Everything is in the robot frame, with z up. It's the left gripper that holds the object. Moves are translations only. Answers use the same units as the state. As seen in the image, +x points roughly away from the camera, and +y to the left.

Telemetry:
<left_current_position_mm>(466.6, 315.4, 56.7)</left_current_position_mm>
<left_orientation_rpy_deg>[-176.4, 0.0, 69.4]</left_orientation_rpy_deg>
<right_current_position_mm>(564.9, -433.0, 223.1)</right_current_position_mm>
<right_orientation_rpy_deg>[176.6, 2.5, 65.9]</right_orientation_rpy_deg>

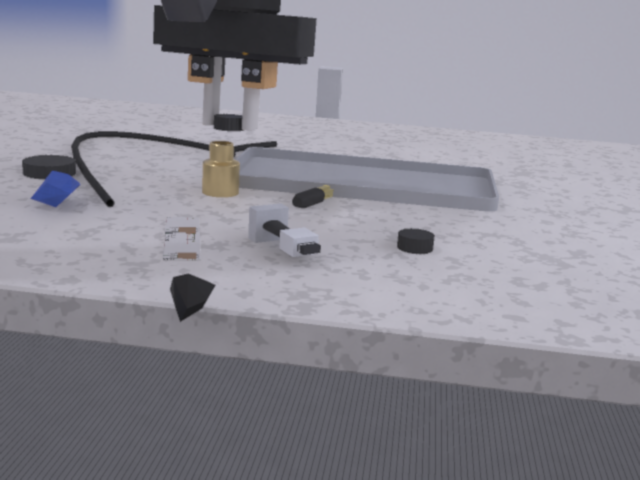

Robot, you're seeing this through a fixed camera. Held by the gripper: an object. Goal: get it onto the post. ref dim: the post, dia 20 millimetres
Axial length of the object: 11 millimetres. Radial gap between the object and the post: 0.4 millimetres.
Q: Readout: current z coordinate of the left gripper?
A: 56.7
